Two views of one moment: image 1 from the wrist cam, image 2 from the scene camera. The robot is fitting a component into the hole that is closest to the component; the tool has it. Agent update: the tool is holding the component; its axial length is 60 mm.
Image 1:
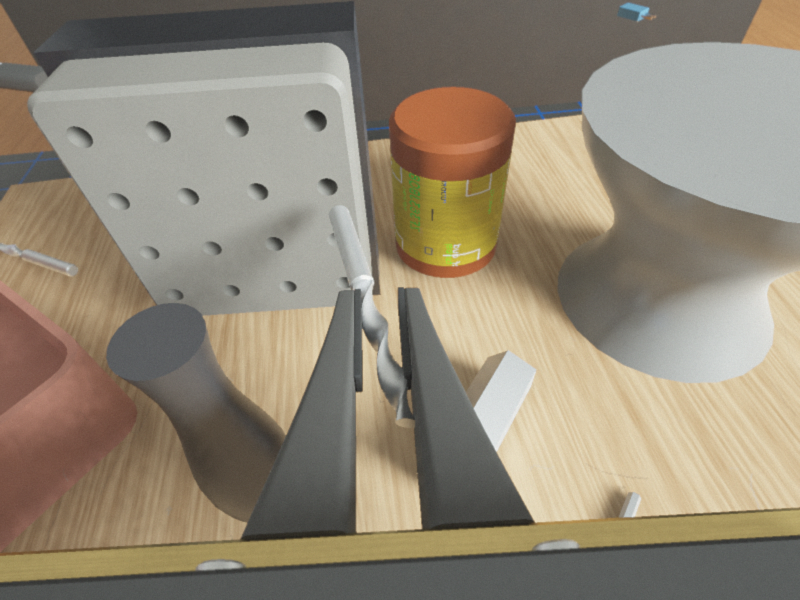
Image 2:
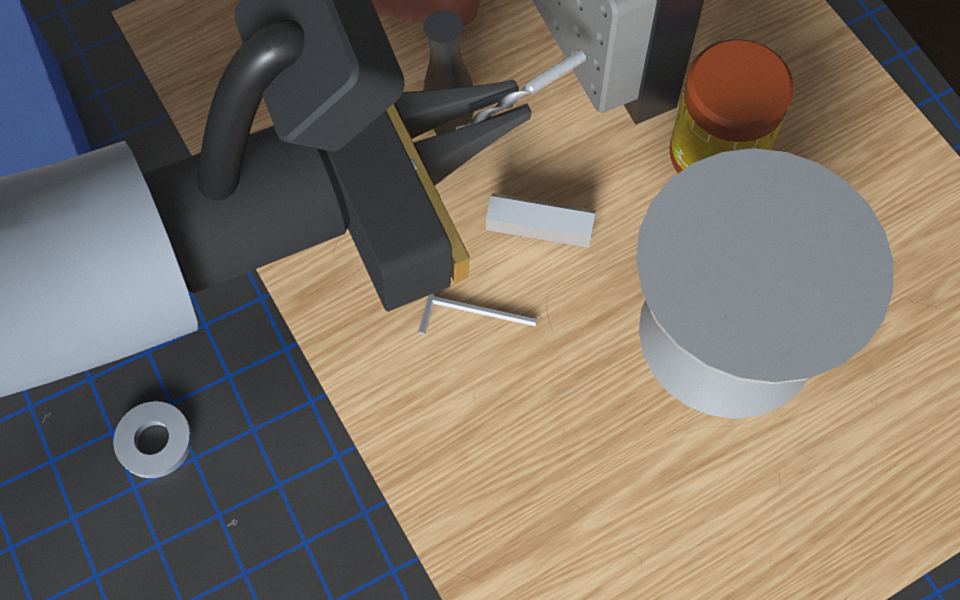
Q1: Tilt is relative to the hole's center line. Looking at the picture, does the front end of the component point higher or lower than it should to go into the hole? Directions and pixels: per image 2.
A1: higher

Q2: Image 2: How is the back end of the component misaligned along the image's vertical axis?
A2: Tilted down

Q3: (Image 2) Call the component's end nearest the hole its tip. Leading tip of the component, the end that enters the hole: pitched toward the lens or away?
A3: Away

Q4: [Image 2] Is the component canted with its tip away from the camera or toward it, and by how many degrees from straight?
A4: Tip away from the camera, 9°

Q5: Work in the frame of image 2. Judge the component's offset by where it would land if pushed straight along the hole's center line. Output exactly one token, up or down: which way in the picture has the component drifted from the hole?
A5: down
